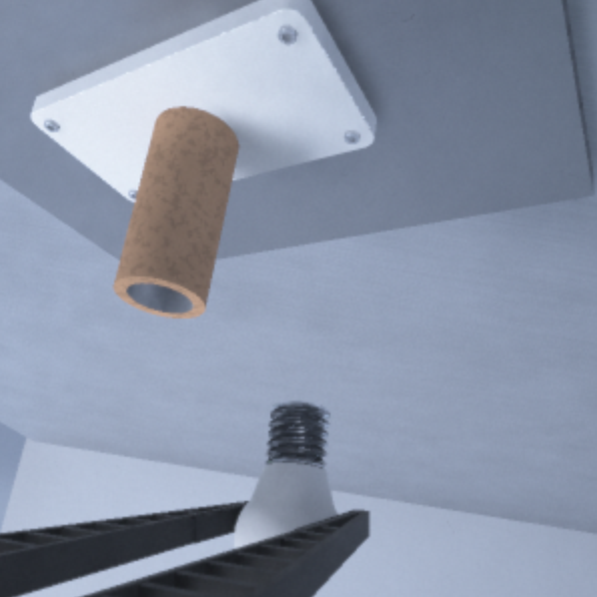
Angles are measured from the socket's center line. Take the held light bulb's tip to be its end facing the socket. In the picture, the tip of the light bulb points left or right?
left
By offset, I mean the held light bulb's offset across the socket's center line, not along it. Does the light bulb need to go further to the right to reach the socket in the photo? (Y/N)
N
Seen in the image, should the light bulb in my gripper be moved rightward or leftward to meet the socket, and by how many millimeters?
Leftward, 42.7 mm
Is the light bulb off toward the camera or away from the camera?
away from the camera
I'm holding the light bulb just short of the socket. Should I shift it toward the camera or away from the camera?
I should shift it toward the camera.
